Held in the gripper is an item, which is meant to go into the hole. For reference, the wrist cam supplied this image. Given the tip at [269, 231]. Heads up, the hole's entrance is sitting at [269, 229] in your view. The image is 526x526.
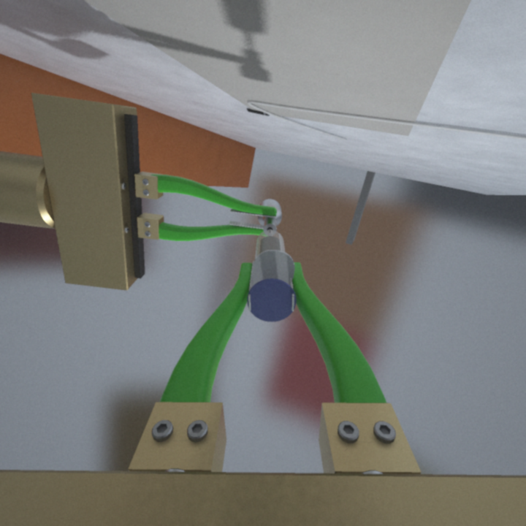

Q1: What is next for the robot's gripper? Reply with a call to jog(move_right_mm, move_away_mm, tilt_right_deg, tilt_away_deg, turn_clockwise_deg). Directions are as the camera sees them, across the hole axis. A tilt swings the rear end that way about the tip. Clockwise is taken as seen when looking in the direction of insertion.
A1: jog(0.0, 0.1, 0, 0, 0)

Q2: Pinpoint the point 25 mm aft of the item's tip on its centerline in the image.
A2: [270, 243]

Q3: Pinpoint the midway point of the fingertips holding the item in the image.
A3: [270, 267]

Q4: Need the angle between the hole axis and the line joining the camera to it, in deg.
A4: 18

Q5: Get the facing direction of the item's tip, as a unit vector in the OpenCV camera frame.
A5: [0.01, -0.42, 0.91]

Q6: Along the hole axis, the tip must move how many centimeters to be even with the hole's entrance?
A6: 0.29 cm

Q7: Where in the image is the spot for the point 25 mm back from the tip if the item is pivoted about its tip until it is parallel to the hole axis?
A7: [270, 243]

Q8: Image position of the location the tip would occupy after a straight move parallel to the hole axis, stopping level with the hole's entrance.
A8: [269, 229]

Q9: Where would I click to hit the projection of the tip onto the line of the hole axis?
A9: [269, 231]
